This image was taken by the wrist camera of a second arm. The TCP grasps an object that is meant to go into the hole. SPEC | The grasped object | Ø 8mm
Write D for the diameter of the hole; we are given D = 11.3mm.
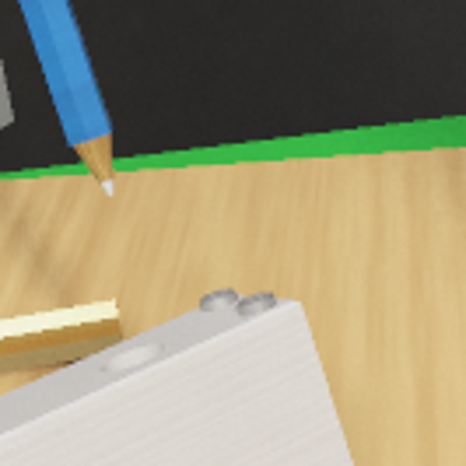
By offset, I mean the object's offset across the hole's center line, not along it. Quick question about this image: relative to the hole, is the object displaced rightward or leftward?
It's displaced rightward.
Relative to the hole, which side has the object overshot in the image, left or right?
Right
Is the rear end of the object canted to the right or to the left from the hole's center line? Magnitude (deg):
0 degrees
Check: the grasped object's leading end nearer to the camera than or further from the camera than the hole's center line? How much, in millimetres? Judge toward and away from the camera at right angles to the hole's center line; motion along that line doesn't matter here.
Can't tell exactly from this view: somewhere between 11 mm nearer and 1 mm further. A closer look or another angle would help.
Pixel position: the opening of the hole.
(132, 357)
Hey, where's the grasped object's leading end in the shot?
(111, 194)
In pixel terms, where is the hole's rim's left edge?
(100, 369)
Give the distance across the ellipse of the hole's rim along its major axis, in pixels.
68
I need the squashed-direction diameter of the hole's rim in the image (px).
15
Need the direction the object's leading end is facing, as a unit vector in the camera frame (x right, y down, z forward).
[0.30, 0.94, 0.17]
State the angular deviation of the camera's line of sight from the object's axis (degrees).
83
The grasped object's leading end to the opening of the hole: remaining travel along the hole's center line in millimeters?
28 mm
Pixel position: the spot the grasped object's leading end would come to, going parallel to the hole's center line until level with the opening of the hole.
(164, 352)
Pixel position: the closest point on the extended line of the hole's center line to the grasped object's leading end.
(78, 202)
